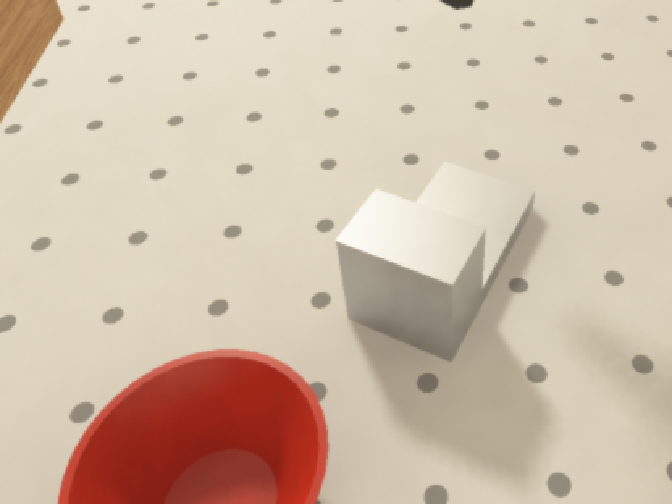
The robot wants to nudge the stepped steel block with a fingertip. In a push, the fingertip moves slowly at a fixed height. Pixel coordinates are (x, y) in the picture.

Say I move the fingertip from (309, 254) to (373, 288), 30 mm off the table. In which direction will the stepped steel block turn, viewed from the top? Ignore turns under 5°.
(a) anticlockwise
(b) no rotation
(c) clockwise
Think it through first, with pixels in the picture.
In the picture, it goes mostly right.
The center of mass is at (431, 257). Projected to the push's height, it's at (431, 247).
The push's line passes below the center of mass.
Pushing right, below the center of mass, turns it counterclockwise.
Answer: a
